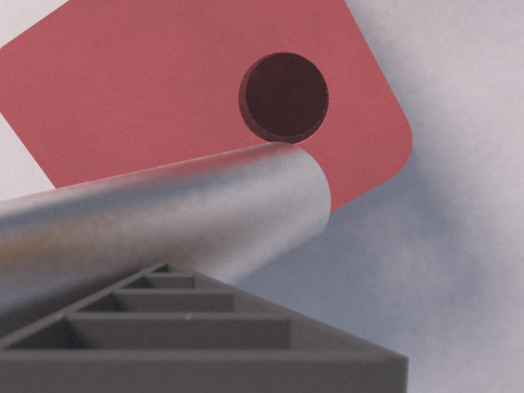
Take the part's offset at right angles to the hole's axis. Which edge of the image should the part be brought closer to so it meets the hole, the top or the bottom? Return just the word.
top

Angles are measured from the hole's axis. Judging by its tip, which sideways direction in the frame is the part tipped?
Right

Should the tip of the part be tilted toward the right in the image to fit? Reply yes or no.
no

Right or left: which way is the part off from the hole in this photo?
It's off to the right.

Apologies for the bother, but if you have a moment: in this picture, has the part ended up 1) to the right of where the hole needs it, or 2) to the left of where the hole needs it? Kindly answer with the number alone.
1
